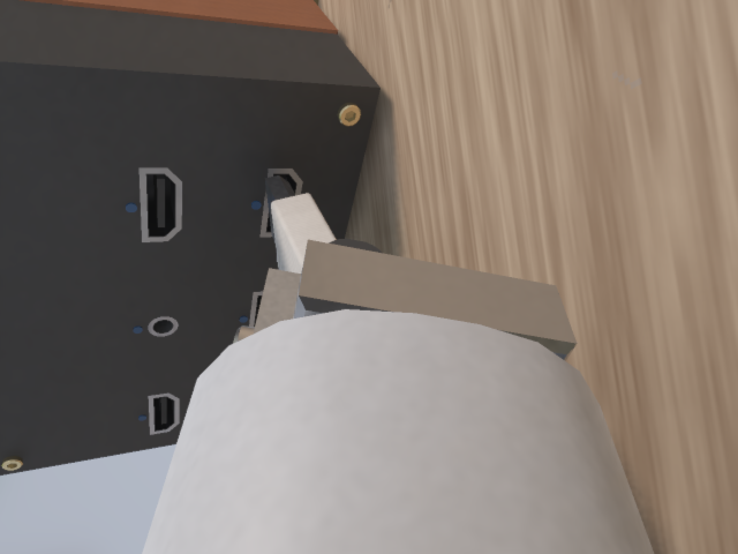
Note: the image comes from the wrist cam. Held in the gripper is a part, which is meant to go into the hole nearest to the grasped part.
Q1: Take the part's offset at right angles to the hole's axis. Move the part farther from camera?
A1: Yes
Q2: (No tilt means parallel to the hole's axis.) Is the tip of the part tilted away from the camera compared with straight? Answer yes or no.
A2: no
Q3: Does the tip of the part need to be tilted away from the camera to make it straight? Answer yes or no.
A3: yes
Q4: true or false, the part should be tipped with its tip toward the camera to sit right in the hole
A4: false
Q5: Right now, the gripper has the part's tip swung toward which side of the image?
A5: Left
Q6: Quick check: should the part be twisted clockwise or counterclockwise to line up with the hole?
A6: clockwise
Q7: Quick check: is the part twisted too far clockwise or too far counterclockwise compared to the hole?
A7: counterclockwise
